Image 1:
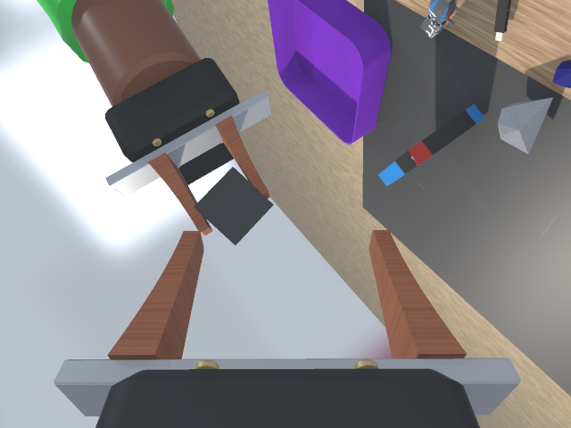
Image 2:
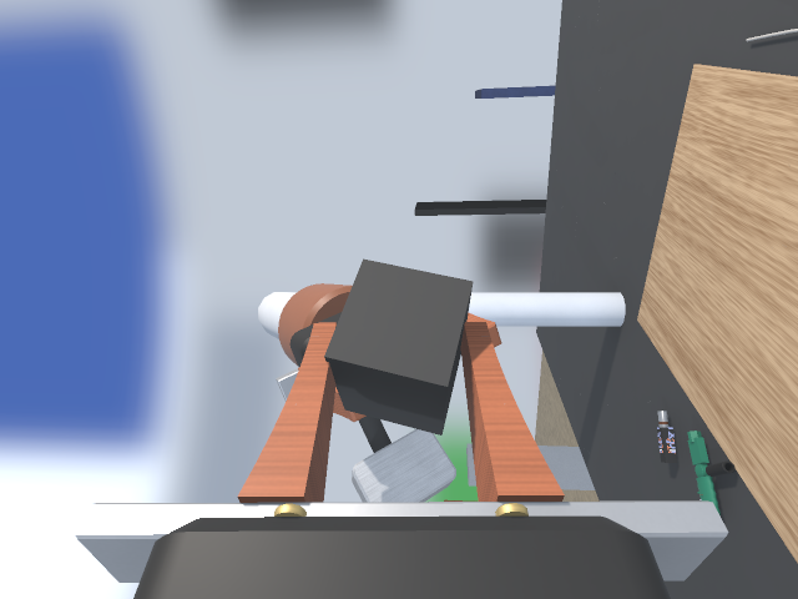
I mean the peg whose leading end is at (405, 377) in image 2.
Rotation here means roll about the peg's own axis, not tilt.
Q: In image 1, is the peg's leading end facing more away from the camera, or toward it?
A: toward
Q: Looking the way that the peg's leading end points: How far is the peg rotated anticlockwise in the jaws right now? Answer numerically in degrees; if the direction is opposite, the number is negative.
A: -16
